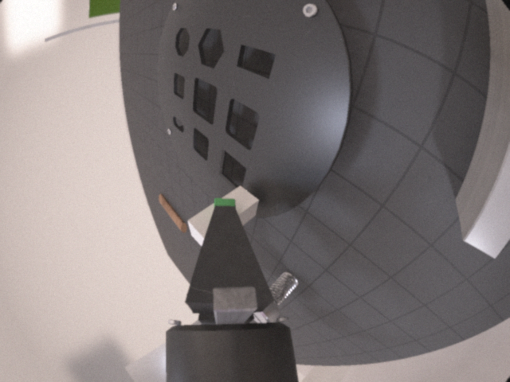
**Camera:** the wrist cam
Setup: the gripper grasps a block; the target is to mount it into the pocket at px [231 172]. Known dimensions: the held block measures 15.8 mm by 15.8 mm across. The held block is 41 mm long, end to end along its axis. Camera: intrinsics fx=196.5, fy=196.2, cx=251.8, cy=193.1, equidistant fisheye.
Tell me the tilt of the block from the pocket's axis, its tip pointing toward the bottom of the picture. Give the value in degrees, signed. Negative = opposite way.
-3.9

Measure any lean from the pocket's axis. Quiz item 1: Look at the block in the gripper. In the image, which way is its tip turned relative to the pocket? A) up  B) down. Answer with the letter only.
A

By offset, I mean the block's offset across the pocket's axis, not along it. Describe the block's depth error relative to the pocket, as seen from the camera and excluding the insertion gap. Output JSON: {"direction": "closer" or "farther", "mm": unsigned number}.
{"direction": "closer", "mm": 9.1}

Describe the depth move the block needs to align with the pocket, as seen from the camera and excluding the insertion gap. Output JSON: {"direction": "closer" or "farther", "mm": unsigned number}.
{"direction": "farther", "mm": 9.1}

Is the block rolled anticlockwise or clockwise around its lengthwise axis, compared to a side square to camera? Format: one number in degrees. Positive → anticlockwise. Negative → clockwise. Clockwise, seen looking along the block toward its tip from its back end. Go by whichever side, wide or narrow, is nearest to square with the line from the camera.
27.8

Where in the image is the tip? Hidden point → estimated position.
[248, 200]

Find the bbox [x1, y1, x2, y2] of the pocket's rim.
[220, 150, 244, 192]

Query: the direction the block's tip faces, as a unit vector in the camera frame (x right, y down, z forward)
[0.69, -0.49, 0.54]

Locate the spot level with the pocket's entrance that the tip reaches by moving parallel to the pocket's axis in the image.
[253, 197]
